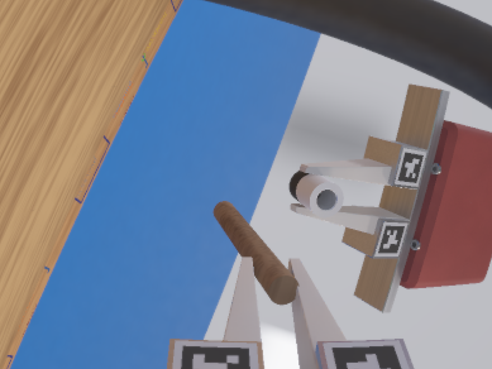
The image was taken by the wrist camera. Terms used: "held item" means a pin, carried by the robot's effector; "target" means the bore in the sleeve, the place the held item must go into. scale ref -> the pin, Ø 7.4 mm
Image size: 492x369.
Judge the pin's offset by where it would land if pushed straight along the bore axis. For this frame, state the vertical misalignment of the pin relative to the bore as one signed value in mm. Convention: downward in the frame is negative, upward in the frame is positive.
-0.9 mm
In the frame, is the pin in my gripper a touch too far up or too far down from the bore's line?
down
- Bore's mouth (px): (326, 200)
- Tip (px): (224, 211)
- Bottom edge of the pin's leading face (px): (224, 221)
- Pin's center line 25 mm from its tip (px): (241, 234)
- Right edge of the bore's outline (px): (336, 199)
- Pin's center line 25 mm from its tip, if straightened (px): (241, 234)
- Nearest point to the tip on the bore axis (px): (329, 201)
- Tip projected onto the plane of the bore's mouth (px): (222, 209)
